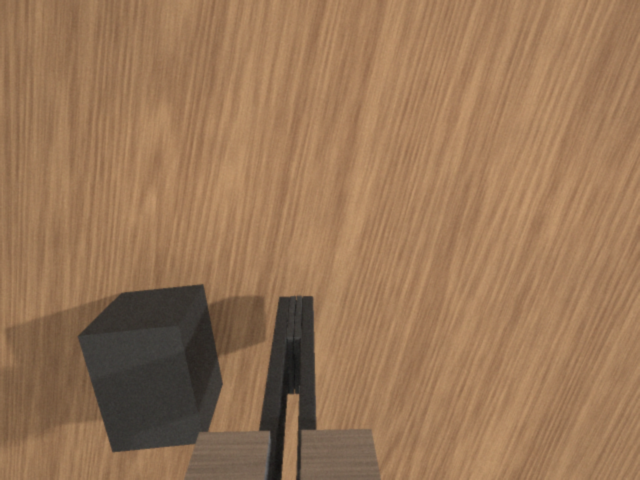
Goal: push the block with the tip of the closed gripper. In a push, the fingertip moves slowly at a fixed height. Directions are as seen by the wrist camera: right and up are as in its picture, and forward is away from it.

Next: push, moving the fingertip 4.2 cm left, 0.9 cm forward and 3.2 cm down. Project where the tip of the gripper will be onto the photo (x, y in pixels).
(190, 397)

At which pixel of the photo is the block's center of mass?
(160, 363)

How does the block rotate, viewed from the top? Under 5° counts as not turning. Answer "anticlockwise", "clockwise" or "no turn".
clockwise
